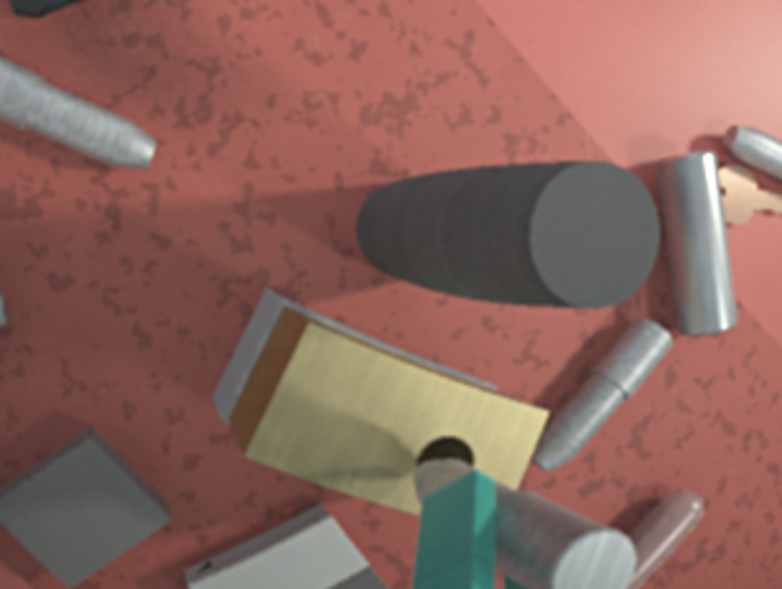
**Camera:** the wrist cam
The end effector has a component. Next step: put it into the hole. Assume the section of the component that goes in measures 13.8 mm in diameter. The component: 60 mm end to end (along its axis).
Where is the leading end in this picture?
(430, 477)

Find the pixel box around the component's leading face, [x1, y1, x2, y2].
[412, 461, 447, 493]

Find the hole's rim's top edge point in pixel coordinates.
(445, 435)

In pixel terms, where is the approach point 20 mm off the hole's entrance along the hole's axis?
(483, 488)

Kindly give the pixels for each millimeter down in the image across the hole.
3.8

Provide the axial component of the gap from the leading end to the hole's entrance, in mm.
6 mm

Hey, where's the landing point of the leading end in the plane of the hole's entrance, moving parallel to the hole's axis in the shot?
(420, 469)

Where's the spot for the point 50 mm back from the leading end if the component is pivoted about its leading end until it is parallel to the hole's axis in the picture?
(546, 559)

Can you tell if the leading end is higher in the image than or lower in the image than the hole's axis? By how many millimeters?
lower, 1 mm

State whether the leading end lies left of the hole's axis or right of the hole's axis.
left

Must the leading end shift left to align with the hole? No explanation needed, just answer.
no
